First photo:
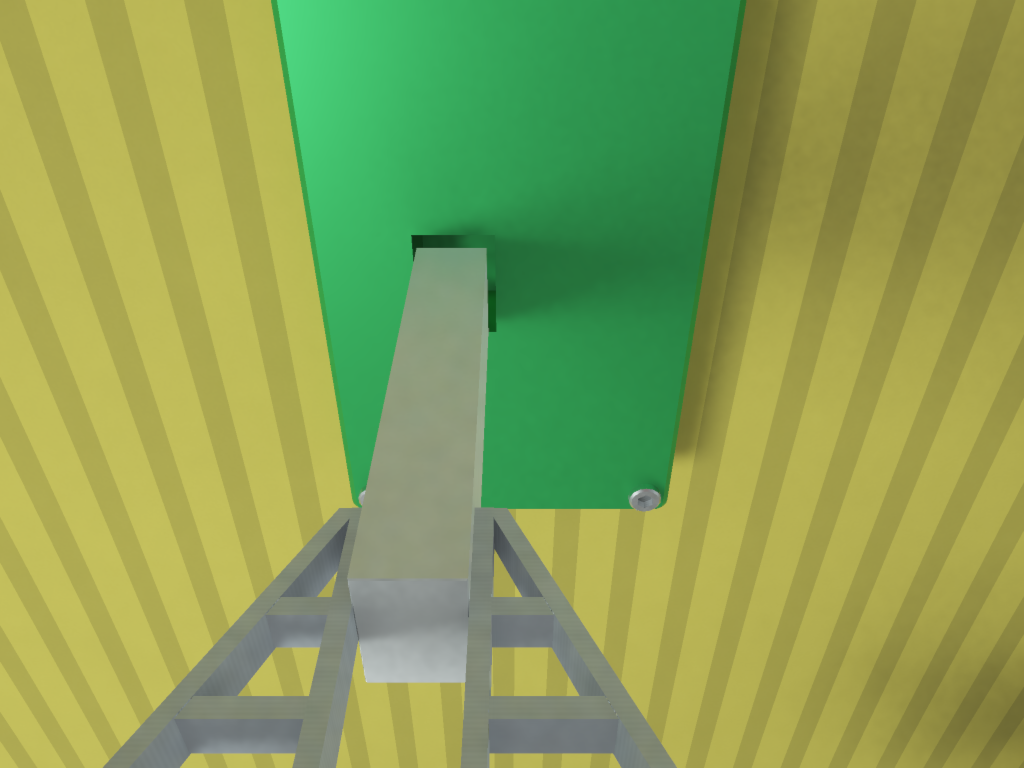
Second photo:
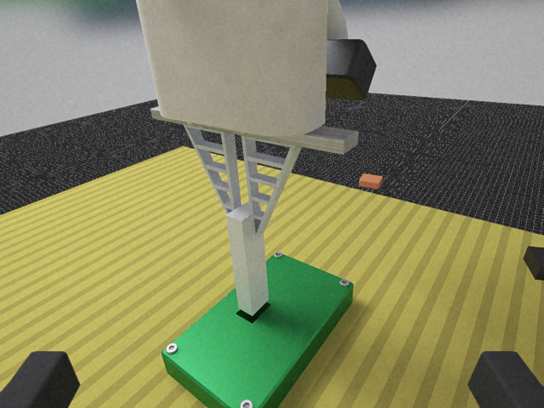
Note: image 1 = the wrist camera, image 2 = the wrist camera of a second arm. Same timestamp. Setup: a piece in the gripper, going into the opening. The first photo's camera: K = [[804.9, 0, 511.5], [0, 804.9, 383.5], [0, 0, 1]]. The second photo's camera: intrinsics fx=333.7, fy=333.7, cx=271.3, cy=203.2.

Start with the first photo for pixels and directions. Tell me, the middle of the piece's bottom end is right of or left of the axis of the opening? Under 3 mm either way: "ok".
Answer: ok
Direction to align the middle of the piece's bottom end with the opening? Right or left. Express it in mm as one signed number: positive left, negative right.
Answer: -0.2
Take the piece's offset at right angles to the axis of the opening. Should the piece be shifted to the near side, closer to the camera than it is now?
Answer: No
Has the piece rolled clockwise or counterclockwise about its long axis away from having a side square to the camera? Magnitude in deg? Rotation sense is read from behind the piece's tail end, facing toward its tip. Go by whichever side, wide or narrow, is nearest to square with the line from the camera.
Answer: counterclockwise, 8°
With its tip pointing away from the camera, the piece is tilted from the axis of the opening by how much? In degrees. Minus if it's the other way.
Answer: 0
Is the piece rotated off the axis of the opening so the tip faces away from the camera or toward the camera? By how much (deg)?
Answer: 0°
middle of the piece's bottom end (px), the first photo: (453, 291)
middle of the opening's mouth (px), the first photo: (455, 285)
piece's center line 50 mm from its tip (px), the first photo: (430, 494)
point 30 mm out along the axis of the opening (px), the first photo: (443, 386)
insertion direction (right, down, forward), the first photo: [0.00, -0.59, 0.81]
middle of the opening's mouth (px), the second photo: (253, 309)
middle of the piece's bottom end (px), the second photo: (253, 304)
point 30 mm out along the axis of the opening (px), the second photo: (249, 273)
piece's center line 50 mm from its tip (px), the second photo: (247, 241)
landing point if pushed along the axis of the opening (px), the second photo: (254, 308)
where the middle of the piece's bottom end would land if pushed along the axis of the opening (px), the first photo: (455, 281)
